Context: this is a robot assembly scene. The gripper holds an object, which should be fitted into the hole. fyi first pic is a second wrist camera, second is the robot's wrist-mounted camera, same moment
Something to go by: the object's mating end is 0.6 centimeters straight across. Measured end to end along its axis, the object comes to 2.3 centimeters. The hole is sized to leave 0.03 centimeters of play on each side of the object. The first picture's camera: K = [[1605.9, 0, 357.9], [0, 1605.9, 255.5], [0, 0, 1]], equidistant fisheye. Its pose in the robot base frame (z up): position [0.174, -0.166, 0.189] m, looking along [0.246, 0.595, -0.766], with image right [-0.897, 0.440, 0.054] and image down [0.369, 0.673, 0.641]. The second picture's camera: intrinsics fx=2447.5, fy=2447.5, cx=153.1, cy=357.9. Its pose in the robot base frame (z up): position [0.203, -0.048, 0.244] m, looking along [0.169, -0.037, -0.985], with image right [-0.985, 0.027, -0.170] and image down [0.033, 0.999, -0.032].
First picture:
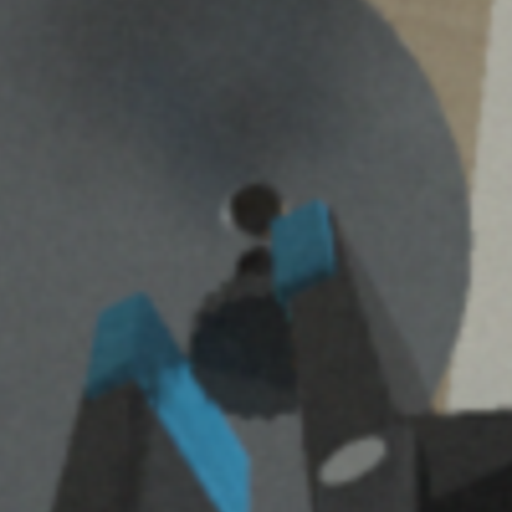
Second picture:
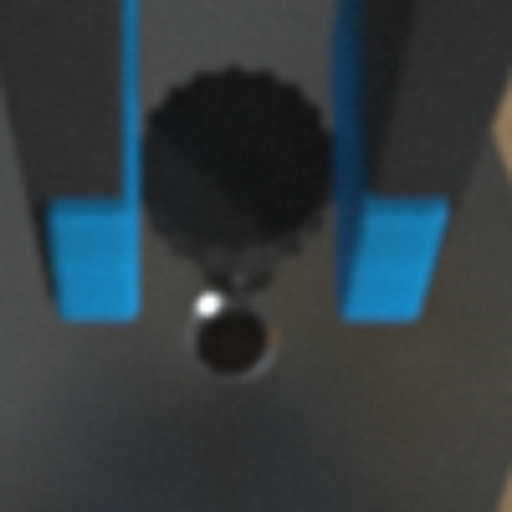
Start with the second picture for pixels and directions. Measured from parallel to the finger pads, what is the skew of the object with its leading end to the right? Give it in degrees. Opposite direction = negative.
3
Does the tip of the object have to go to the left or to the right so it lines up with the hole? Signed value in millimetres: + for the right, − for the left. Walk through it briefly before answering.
Leading end at (239, 267), hole at (231, 337)
Gap along the axis ≈ 18.5 mm
Pushed straight in, it lands at (232, 340)
Its miss has a component of 1.0 px to the right
Scale that way ≈ 11.48 px/mm
Offset = 1.0 / 11.48 = 0.1 mm
=> -0.1
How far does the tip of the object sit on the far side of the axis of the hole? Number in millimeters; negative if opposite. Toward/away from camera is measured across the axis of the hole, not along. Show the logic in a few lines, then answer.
The second picture: leading end at (239, 267), hole at (231, 337)
The first picture: leading end at (260, 269), hole at (255, 212)
Let g be the gap along the axis, d the offset away from the second picture's camera, and s the offset to the right in the second picture
s ≈ 0.1 mm
In the second picture it looks 5.6 mm out along the axis: 0.32 g + 0.95 d = 5.6
In the first picture it looks 6.5 mm out along the axis: 0.34 g - 0.89 d - 0.3 s = 6.5
Solving: g = 18.4 mm, d = -0.3 mm
=> -0.3
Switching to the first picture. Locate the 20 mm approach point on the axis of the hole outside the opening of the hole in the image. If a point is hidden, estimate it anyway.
(259, 272)
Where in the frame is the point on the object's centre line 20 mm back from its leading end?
(258, 345)
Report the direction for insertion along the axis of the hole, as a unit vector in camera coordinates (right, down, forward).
[-0.08, -0.36, 0.93]
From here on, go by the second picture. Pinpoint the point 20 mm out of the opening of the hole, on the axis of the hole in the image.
(239, 257)
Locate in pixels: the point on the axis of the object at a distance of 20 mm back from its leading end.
(235, 173)
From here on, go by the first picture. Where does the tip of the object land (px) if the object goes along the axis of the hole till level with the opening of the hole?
(256, 213)
